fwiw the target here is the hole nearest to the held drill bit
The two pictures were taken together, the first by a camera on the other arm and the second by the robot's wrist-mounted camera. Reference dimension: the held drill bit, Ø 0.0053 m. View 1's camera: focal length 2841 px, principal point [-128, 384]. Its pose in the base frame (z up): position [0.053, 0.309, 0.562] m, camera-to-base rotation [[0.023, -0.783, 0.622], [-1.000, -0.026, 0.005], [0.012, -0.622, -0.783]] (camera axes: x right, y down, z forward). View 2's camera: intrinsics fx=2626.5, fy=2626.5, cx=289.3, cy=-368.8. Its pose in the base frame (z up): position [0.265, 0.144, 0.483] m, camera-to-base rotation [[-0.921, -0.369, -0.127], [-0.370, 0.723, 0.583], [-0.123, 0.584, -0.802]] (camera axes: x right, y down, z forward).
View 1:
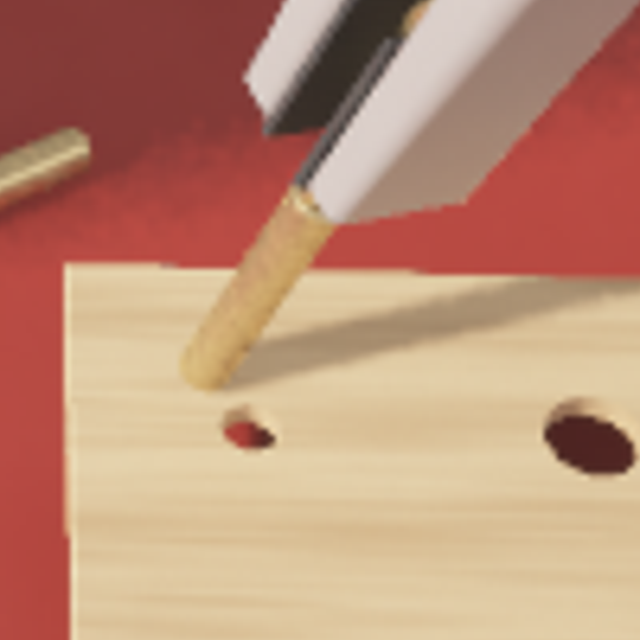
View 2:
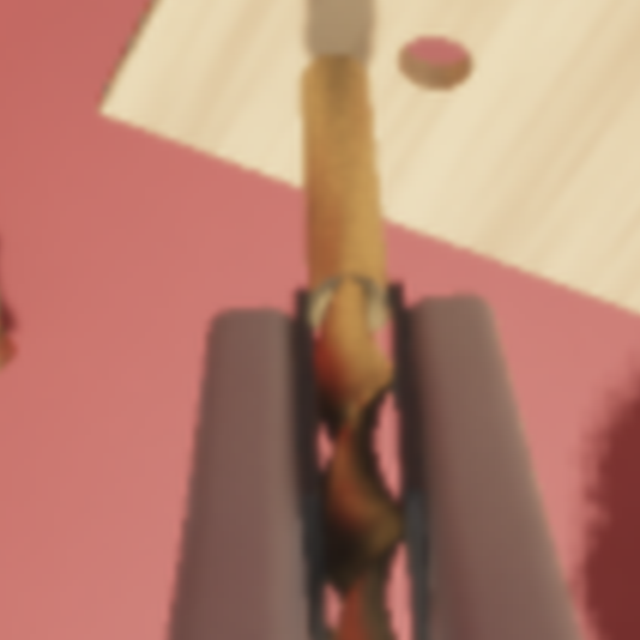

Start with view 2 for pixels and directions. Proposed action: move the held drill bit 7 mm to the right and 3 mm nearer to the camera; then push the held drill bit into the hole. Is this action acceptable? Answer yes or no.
No. Tilt the held drill bit's rear end 7 degrees to the left and 15 degrees further from the camera, pivoting on its leading end. Then make that move, and slide it straight in.
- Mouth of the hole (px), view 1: [250, 427]
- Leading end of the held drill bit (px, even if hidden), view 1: [200, 372]
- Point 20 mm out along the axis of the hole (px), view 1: [276, 292]
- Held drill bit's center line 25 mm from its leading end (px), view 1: [307, 216]
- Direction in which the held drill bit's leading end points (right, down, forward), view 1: [-0.29, 0.56, 0.77]
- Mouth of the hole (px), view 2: [435, 63]
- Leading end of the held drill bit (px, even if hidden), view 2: [334, 80]
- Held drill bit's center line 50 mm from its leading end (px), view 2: [365, 553]
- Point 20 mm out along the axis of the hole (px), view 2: [411, 277]
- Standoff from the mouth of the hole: 1 mm
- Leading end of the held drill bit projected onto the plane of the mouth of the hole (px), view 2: [335, 73]
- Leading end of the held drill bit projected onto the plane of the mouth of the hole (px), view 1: [200, 377]
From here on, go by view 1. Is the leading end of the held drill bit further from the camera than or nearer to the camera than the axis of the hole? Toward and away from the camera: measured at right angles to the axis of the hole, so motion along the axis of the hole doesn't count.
Further
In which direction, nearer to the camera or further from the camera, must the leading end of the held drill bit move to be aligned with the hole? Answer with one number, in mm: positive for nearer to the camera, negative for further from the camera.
5
